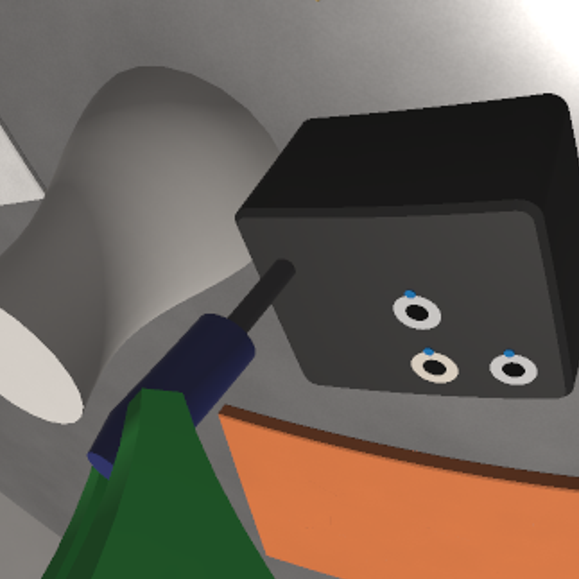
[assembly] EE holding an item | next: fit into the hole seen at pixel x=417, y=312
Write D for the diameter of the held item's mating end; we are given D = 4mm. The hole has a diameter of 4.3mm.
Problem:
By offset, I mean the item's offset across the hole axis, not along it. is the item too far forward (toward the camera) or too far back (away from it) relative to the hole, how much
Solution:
too far forward, 6.8 mm

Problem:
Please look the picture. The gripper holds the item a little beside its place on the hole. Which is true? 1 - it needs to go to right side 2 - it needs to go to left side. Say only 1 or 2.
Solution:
1

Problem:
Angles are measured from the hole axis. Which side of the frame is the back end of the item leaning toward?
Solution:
Left

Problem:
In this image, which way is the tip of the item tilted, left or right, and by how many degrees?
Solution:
Right, 5 degrees

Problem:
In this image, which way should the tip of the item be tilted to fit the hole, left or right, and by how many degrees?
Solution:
Left, 5 degrees

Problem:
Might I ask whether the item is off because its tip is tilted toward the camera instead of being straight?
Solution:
Yes
